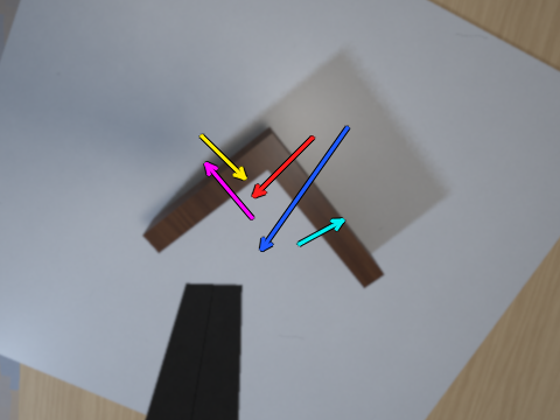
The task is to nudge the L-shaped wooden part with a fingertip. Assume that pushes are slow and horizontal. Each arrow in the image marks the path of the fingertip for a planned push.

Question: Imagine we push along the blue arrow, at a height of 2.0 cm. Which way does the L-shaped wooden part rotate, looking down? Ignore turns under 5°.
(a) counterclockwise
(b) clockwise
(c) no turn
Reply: b
